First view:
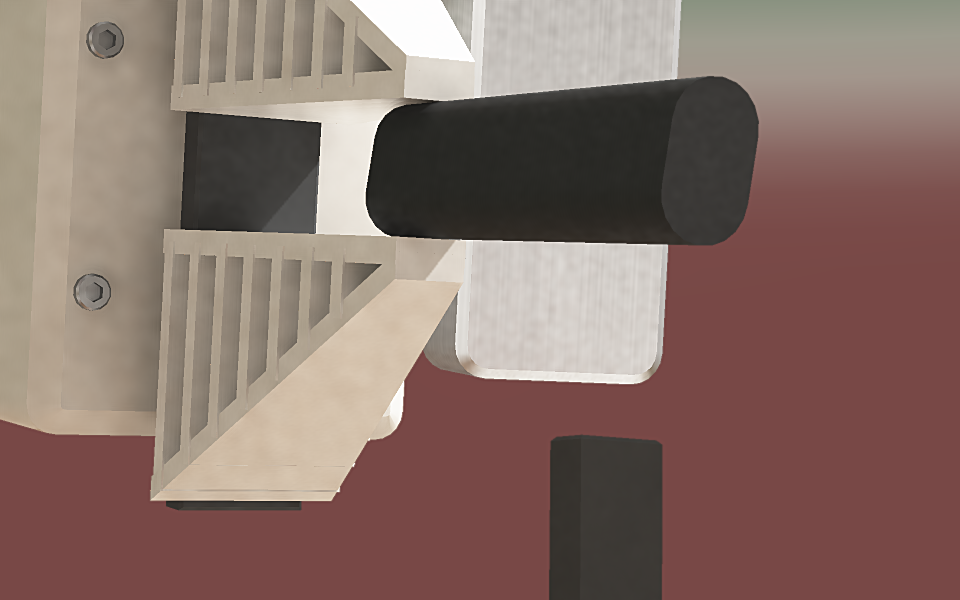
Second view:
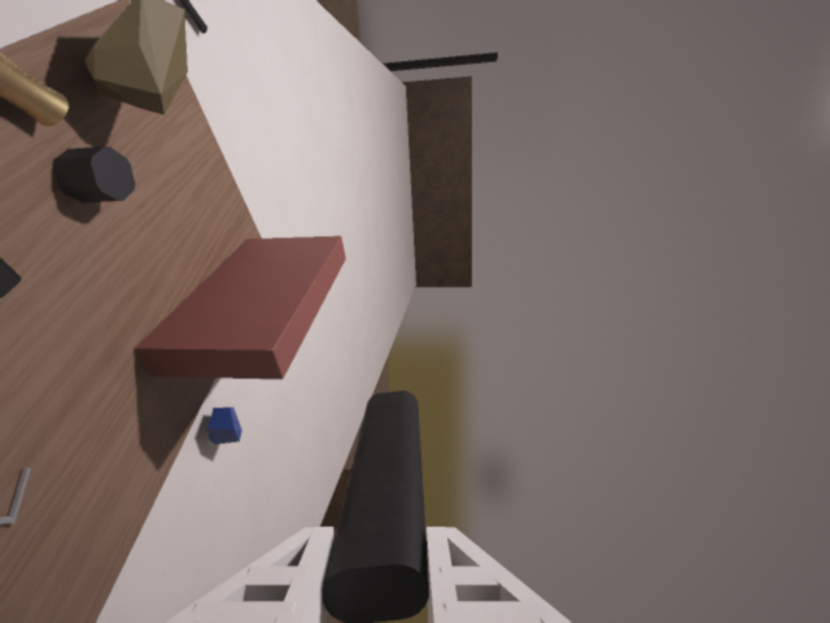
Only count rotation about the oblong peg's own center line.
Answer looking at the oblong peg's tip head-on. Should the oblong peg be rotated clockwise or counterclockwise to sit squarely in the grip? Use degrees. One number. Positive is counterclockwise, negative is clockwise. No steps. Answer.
7

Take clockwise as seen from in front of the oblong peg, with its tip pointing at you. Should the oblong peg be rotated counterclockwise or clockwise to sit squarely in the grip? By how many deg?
7 degrees counterclockwise

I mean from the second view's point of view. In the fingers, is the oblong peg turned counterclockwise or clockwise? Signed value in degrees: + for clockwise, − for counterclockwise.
-7
